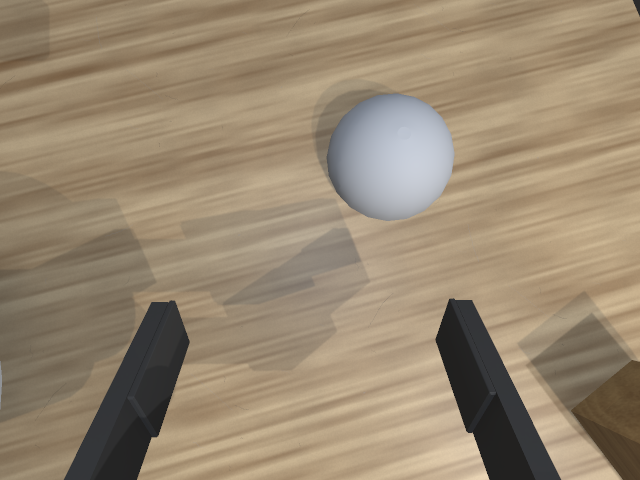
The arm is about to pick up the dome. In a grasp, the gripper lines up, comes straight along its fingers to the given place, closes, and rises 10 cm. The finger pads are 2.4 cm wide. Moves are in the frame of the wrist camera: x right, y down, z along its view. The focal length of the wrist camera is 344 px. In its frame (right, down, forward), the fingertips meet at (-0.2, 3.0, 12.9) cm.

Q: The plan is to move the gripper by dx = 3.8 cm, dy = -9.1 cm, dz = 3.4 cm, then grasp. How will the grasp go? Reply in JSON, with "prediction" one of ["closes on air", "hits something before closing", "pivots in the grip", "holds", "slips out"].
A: {"prediction": "slips out"}

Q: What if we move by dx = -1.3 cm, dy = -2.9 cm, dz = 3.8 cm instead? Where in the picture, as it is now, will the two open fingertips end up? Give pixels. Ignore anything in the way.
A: (186, 243) and (386, 242)

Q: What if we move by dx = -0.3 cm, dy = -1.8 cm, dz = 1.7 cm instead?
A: (191, 270) and (419, 268)

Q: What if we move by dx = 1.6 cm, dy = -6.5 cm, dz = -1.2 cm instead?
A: (216, 136) and (501, 137)
